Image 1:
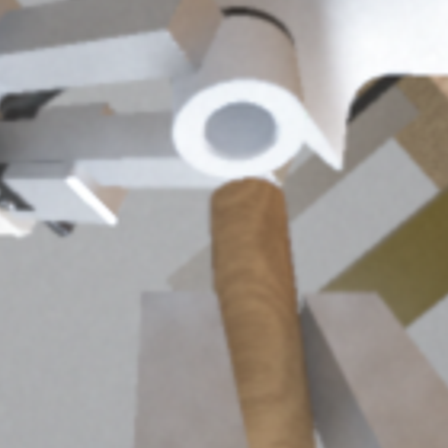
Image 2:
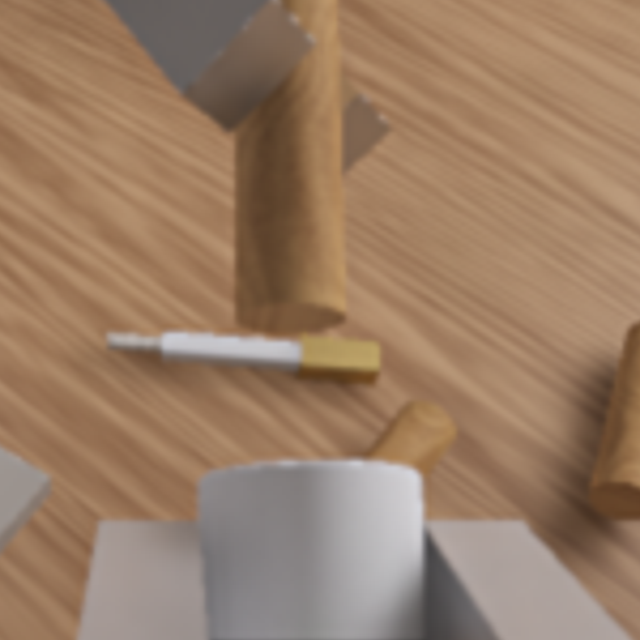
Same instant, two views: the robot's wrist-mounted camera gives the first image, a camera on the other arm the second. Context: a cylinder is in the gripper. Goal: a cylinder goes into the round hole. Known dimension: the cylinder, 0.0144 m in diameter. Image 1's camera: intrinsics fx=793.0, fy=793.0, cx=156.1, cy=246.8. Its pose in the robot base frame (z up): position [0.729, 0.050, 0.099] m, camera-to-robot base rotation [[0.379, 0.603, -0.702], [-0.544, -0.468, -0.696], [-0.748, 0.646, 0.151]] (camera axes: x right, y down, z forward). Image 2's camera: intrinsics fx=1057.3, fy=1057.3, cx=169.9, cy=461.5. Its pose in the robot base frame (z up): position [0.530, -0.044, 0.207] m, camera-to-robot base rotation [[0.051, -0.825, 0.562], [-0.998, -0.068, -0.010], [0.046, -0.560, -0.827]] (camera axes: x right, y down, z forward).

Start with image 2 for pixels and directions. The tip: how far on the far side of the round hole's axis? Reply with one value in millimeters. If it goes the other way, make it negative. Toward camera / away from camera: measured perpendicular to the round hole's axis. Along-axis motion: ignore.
0.8
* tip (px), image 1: (246, 202)
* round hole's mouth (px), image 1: (239, 132)
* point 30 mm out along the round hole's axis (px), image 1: (249, 245)
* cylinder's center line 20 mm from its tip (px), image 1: (254, 288)
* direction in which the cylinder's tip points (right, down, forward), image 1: [0.00, -0.79, 0.62]
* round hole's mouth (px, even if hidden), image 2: (307, 478)
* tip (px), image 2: (290, 320)
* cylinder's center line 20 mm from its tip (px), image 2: (287, 176)
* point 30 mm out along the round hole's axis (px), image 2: (302, 253)
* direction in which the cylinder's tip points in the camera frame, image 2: [0.00, 0.99, -0.16]
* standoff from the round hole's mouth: 21.2 mm
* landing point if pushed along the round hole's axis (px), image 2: (293, 479)
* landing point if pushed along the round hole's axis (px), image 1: (240, 125)
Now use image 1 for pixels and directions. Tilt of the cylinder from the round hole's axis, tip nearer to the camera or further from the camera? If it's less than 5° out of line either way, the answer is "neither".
neither
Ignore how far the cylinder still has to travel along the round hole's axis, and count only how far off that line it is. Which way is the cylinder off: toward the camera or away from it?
Toward the camera, 1.9 mm.
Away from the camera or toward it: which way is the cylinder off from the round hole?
toward
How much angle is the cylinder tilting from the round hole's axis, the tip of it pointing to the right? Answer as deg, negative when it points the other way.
0
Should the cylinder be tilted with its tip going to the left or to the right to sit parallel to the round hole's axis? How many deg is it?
0°
